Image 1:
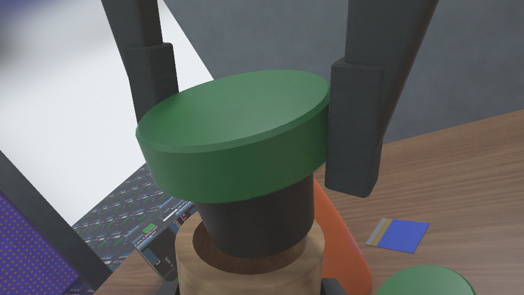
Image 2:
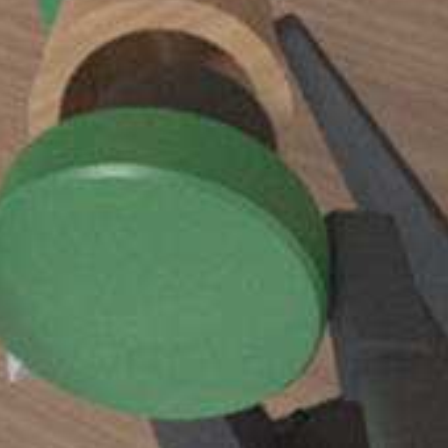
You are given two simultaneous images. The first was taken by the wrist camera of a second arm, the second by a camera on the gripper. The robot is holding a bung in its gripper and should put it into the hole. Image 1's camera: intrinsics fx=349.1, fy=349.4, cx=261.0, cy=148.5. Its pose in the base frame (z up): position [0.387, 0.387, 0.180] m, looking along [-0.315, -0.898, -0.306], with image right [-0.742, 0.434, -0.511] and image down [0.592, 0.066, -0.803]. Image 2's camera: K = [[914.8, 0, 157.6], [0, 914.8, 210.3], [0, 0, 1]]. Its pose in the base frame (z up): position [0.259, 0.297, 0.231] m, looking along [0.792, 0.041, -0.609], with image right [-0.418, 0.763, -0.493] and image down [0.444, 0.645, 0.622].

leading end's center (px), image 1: [261, 219]
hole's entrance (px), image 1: [250, 234]
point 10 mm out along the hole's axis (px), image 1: [250, 205]
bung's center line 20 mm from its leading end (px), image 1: [246, 159]
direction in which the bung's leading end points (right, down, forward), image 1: [0.19, 0.87, 0.46]
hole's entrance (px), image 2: [160, 126]
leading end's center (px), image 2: [182, 144]
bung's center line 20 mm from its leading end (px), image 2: [162, 227]
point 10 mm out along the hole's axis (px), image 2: [158, 154]
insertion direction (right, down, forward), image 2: [0.03, -0.52, 0.86]
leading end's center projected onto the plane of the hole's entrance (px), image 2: [182, 126]
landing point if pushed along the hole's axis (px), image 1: [261, 237]
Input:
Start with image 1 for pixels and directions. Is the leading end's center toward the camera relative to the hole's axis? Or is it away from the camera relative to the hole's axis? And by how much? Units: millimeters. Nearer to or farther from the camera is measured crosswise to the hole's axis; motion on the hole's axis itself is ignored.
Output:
1.7 mm toward
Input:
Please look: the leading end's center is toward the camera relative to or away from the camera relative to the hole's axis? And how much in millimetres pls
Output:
1.7 mm toward
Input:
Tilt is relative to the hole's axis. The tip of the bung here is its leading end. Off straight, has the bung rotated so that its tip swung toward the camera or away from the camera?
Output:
Away from the camera
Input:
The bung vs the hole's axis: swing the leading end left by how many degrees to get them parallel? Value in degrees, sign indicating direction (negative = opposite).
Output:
11.4
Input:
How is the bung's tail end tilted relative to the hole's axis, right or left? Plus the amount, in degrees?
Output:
11.4° left
